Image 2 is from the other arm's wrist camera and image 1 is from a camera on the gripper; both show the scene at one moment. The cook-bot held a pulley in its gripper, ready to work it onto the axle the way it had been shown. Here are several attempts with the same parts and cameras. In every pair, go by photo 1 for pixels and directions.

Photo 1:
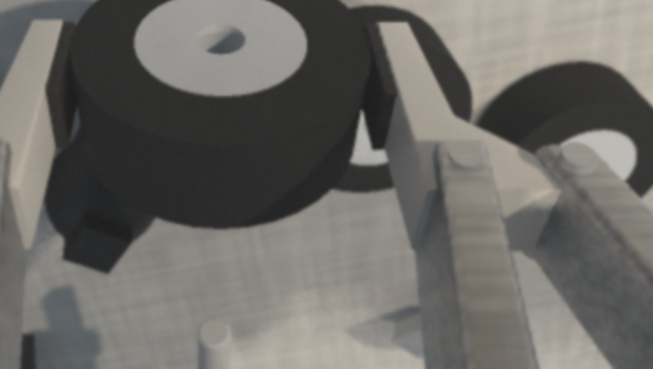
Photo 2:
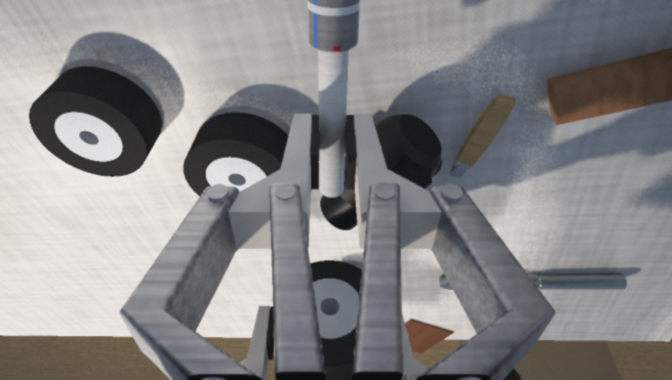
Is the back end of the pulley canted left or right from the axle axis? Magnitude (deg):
0°

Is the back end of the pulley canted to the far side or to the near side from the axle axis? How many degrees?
0°

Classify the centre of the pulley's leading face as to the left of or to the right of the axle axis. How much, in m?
right, 0.0001 m

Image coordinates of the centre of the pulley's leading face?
[218, 123]

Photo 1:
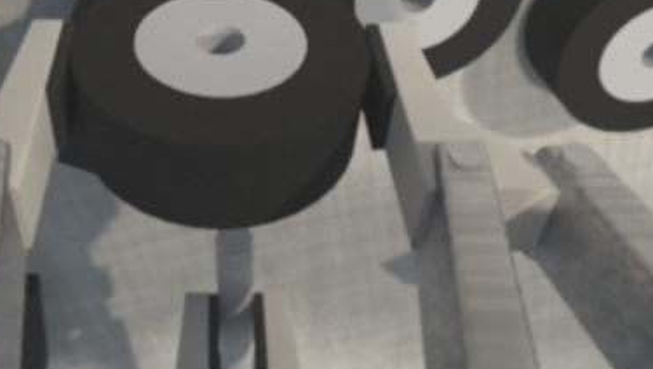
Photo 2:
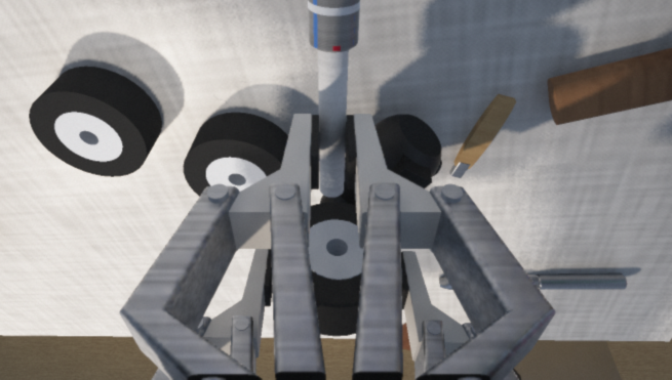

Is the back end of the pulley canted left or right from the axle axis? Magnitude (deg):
right, 2°

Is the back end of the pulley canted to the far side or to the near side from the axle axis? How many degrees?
0°

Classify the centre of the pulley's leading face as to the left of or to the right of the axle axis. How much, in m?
left, 0.0024 m

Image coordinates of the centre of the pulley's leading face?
[218, 123]

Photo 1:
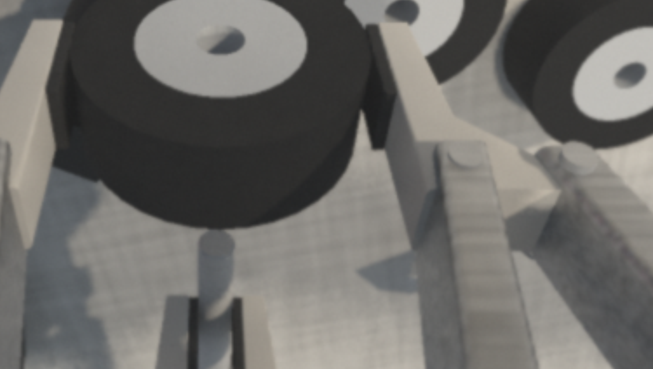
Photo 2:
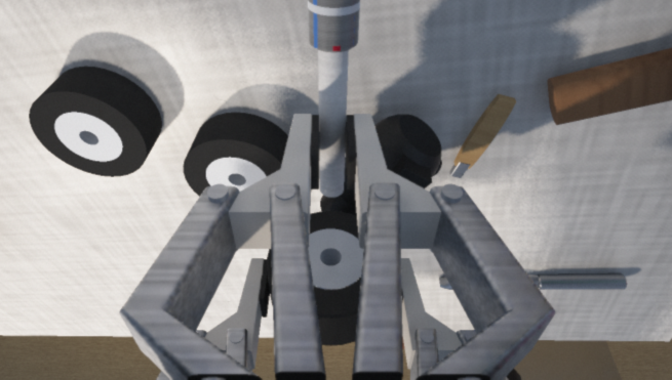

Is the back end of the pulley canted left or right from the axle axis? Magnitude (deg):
0°

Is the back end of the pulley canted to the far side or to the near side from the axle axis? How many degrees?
0°

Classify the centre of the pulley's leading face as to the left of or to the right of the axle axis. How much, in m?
0.0000 m

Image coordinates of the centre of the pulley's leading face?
[218, 123]

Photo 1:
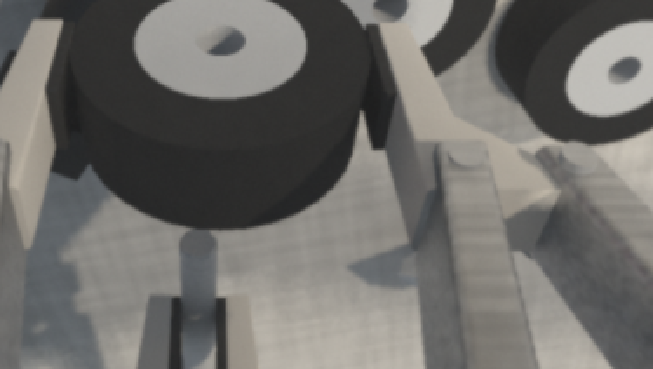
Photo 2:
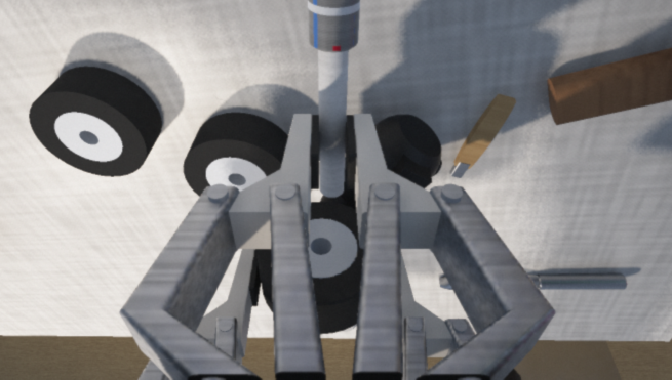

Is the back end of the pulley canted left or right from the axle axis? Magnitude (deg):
0°

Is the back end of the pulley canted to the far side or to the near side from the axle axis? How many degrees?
0°

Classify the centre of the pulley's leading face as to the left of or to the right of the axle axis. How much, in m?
right, 0.0038 m

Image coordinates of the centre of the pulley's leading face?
[218, 122]
